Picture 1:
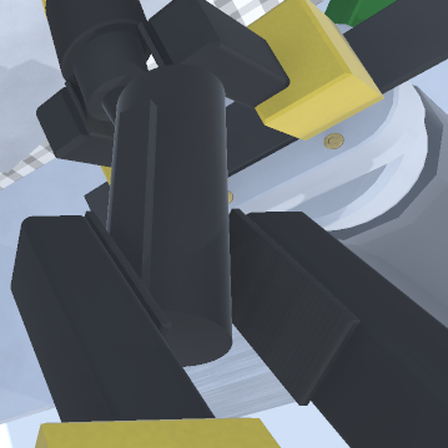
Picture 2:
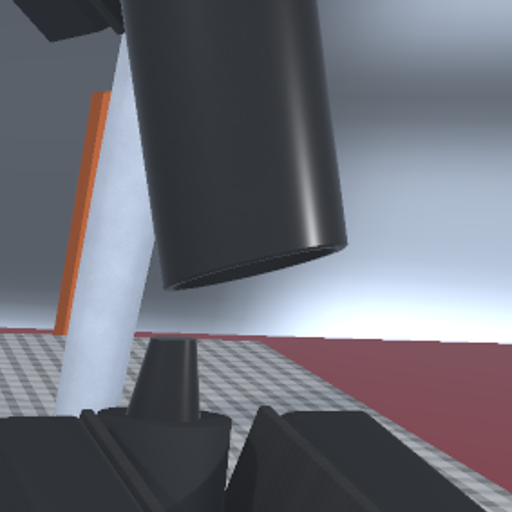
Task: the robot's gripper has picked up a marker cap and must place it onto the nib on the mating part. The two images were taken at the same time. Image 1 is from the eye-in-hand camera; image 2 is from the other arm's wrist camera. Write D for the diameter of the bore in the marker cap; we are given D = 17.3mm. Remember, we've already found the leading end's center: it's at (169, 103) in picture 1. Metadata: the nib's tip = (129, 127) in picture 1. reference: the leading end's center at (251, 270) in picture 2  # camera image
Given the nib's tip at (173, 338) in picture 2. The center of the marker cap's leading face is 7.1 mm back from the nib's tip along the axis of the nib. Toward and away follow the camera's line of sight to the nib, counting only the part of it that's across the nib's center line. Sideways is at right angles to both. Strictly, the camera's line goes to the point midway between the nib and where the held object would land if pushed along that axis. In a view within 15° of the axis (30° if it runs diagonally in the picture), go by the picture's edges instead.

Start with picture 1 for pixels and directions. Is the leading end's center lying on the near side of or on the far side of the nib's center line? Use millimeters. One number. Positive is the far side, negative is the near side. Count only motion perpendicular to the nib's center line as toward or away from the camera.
-11.4

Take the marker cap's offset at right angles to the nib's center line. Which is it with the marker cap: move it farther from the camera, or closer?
Move it farther from the camera, 11.4 mm.

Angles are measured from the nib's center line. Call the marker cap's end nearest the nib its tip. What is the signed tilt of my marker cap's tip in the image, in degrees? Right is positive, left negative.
14°

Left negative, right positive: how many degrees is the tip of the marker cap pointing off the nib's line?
14°

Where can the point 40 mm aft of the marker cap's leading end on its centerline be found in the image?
(164, 269)

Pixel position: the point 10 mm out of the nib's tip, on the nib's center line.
(139, 161)

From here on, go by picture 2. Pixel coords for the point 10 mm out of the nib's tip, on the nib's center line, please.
(185, 246)

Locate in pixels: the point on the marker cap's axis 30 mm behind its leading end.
(216, 14)

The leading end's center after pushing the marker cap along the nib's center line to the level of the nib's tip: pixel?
(241, 330)

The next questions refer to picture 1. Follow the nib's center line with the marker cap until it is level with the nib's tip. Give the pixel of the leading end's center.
(159, 77)
